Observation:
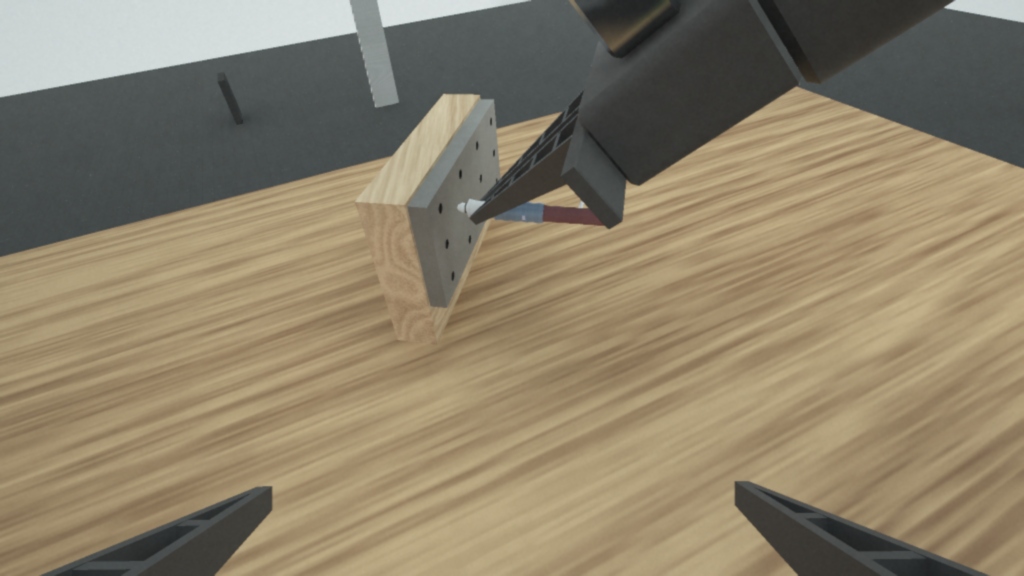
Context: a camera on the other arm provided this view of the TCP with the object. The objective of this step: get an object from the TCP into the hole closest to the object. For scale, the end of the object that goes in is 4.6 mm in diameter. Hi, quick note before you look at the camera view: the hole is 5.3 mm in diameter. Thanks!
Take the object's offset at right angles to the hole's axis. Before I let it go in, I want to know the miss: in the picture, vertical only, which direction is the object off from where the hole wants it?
Up
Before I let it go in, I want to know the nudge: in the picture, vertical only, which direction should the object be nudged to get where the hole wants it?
Down
